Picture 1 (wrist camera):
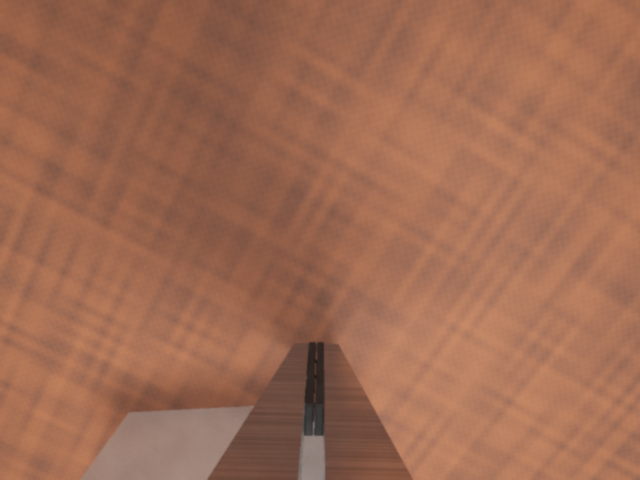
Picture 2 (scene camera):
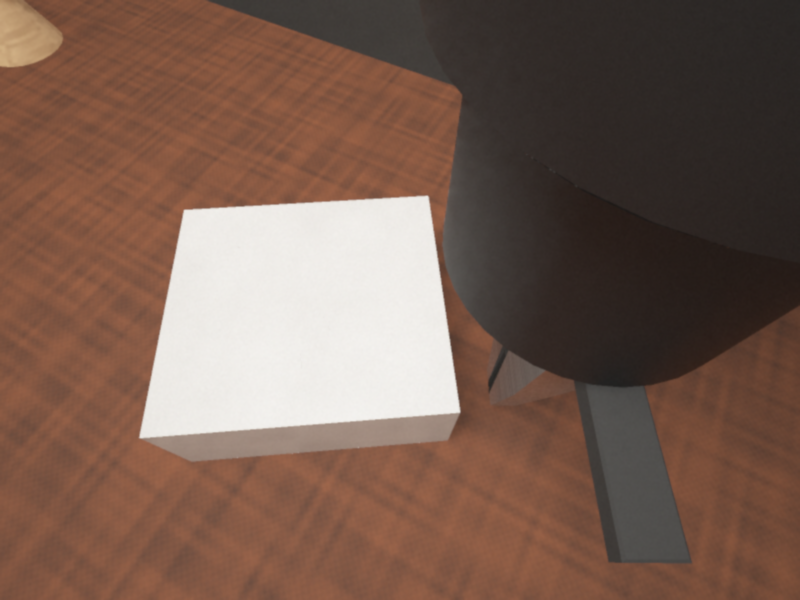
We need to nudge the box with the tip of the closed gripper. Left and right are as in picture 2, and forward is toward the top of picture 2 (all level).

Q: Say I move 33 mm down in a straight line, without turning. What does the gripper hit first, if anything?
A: The table
